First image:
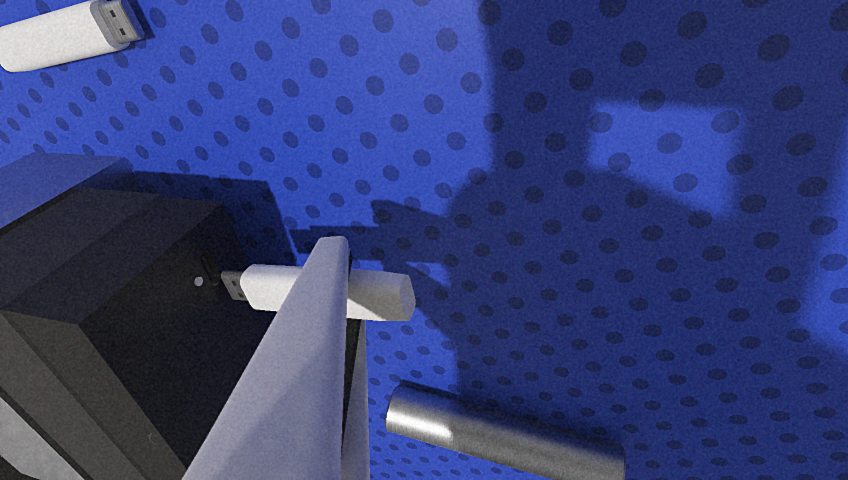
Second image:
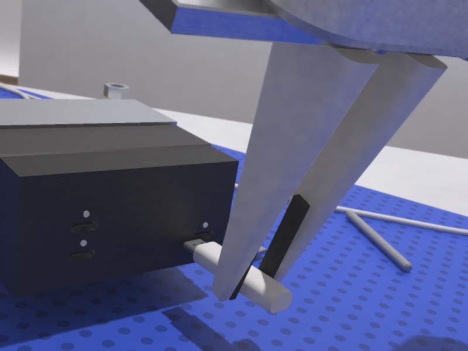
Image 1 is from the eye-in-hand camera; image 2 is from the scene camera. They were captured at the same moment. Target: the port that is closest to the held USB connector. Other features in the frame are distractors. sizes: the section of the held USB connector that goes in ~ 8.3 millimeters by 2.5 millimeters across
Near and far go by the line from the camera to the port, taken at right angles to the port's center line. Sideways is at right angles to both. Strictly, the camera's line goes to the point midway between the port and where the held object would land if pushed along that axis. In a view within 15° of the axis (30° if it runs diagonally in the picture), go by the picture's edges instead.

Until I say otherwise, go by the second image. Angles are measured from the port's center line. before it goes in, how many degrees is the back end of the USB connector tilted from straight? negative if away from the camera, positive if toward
-4°
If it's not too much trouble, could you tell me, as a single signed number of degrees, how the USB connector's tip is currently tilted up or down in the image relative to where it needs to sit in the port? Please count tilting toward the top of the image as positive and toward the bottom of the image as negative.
-3°
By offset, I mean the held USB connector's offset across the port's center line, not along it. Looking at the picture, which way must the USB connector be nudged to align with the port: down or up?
Up
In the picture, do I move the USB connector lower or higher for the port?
Move it higher in the picture.
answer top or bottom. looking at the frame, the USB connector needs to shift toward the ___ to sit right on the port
top
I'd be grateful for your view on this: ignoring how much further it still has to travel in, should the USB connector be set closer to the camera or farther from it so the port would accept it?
farther
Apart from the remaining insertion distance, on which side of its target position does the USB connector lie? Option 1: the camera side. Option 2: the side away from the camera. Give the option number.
1
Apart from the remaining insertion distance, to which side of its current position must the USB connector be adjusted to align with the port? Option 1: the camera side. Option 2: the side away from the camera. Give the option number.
2
